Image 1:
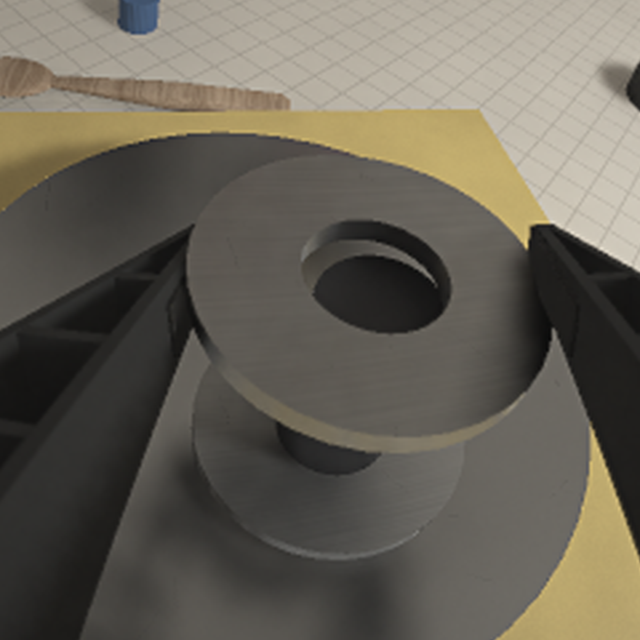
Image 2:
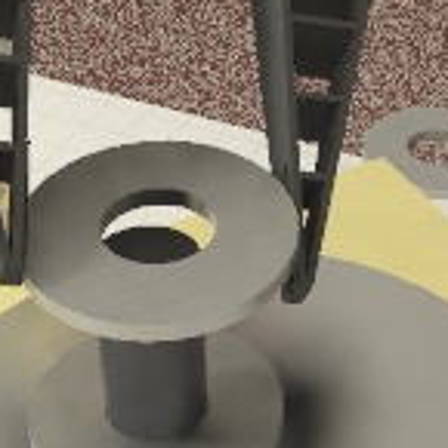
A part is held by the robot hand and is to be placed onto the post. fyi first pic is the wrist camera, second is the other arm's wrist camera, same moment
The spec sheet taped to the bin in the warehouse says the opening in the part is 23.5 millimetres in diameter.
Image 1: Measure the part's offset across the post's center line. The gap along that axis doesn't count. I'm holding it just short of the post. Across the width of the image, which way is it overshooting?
To the left.

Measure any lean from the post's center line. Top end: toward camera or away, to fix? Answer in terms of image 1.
toward

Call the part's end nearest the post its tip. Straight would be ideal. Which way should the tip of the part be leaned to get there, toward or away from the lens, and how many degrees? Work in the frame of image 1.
Away from the lens, 4°

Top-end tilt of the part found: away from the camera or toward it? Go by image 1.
The top end is tilted 4° away from the camera.
